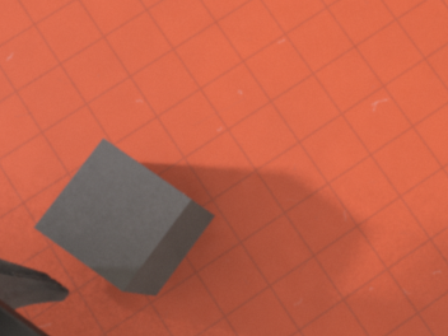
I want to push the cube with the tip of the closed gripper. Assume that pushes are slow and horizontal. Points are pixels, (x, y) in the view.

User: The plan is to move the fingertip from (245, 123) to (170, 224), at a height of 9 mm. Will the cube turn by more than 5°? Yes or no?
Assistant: Yes
